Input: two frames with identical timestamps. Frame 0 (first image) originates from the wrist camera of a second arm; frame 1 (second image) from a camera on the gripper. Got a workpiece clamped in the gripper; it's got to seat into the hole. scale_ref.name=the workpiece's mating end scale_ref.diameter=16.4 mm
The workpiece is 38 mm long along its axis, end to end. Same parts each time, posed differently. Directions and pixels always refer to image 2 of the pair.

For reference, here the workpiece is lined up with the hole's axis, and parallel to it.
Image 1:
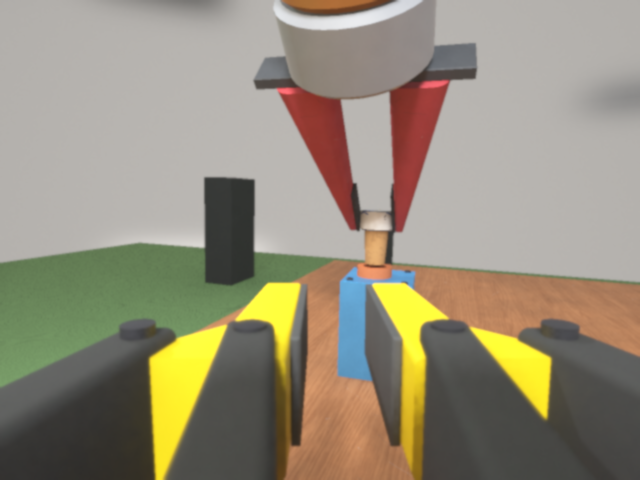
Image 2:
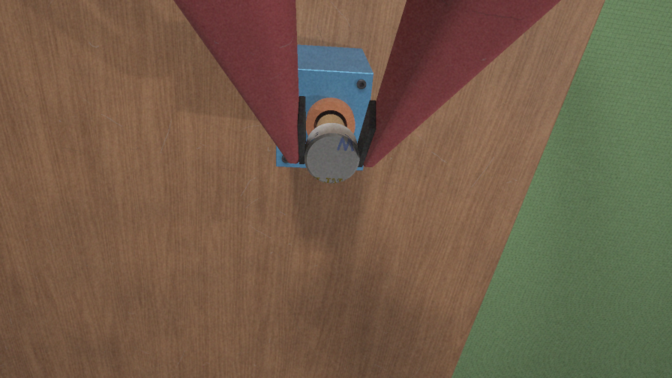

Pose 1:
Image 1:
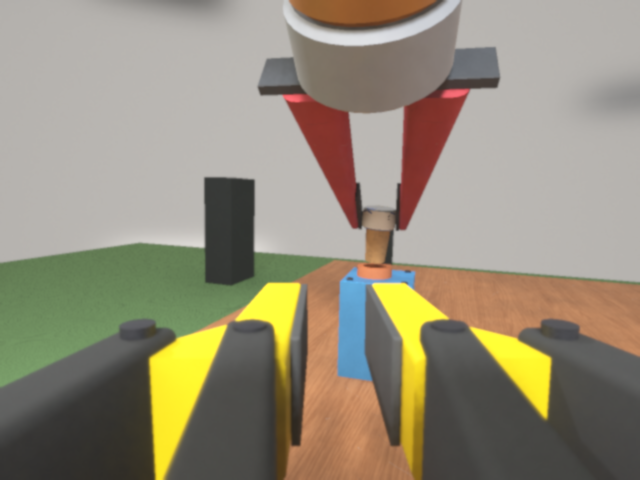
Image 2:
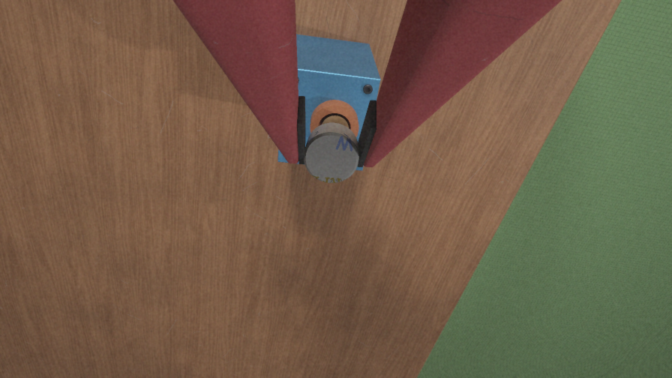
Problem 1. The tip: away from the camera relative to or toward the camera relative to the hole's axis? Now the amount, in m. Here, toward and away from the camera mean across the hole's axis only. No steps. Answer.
toward, 0.0017 m
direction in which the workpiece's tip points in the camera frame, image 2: [0.05, -0.45, 0.89]
